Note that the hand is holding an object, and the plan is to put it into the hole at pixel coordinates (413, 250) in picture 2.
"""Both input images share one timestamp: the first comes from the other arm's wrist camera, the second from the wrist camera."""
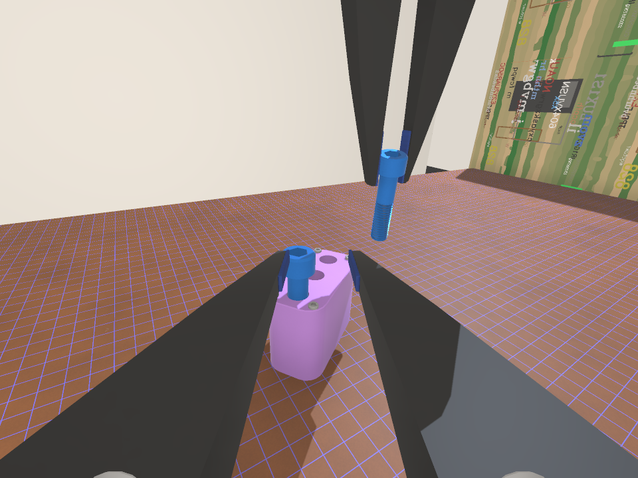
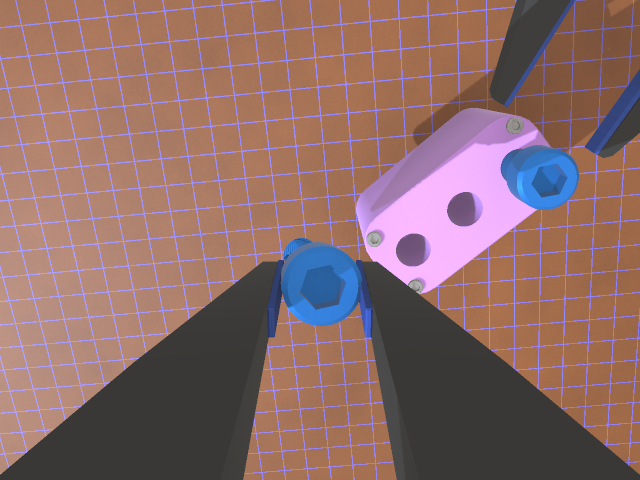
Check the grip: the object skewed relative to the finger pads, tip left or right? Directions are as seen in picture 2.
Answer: left
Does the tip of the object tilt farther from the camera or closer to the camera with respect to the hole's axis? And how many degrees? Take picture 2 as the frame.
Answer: farther, 9.4°
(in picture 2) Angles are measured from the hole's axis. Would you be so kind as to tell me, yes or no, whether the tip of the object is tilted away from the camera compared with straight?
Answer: Yes
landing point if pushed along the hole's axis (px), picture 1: [376, 250]
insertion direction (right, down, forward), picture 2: [0.00, -0.28, 0.96]
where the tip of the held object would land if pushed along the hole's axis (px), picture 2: [301, 245]
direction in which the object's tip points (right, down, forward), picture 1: [-0.01, 0.80, 0.60]
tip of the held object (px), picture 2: [300, 255]
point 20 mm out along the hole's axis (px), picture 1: [329, 232]
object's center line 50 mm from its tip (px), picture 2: [317, 278]
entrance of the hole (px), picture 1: [328, 259]
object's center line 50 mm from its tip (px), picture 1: [389, 172]
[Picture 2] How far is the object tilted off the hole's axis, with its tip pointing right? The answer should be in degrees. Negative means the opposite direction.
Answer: -8.9
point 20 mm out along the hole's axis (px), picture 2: [423, 268]
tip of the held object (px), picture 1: [378, 236]
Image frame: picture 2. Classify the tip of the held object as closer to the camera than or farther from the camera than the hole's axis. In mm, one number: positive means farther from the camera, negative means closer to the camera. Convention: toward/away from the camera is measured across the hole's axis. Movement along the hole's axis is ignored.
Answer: -10.7
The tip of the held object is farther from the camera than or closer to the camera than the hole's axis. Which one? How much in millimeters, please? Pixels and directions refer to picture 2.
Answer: closer, 10.7 mm
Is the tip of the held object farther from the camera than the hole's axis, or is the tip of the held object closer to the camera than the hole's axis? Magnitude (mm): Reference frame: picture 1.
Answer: farther, 21.1 mm
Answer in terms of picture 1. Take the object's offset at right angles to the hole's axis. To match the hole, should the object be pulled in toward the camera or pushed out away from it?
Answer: Pulled in
